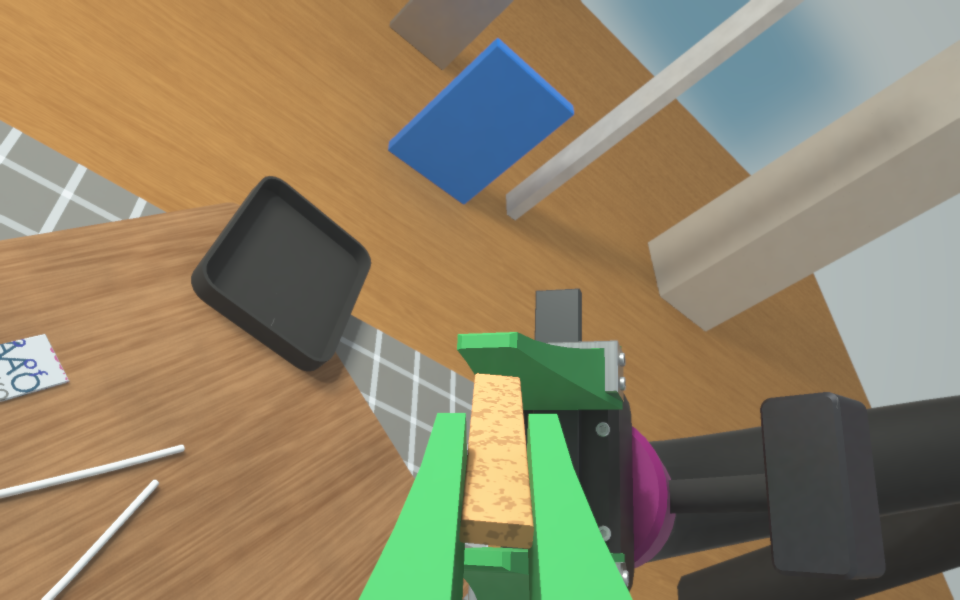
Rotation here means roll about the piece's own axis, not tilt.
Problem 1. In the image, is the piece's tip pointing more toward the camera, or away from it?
Away
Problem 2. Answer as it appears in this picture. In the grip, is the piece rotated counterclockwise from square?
No
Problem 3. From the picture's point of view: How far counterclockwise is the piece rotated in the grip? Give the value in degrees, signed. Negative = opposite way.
-5
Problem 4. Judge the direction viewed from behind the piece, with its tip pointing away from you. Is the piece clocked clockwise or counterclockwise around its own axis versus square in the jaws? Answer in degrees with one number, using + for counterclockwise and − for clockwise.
-5
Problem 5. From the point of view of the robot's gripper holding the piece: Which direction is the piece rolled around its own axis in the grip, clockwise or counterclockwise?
Clockwise
